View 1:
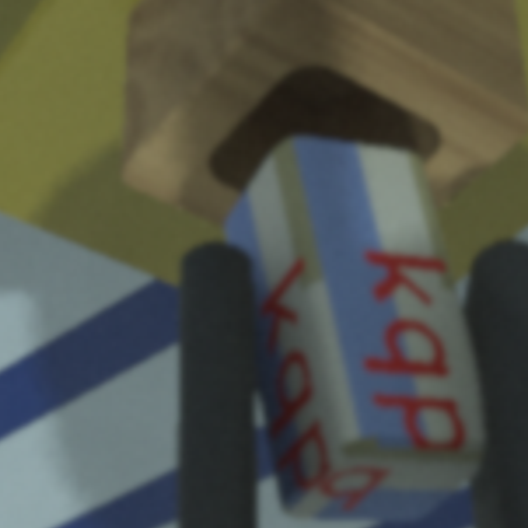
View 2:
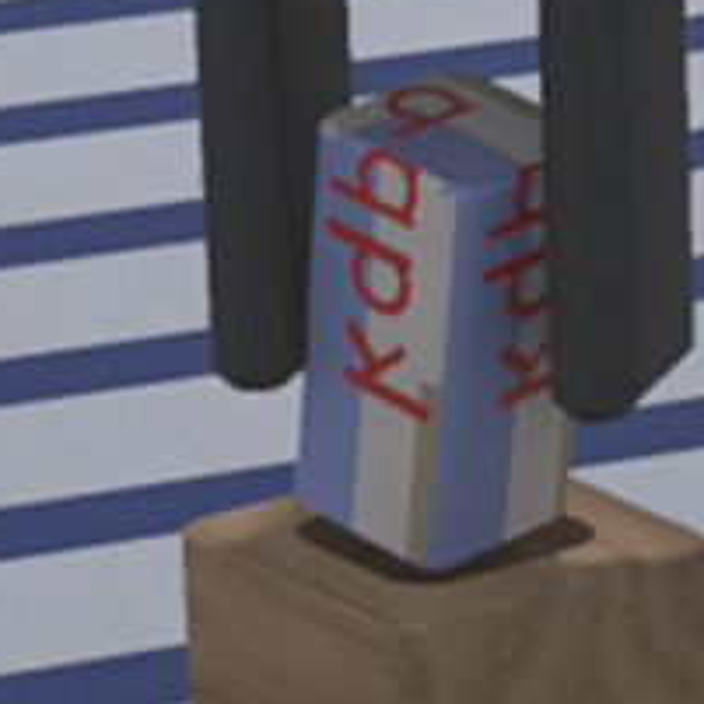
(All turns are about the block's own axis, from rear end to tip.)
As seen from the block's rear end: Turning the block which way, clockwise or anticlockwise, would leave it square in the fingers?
anticlockwise

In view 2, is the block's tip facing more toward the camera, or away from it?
away
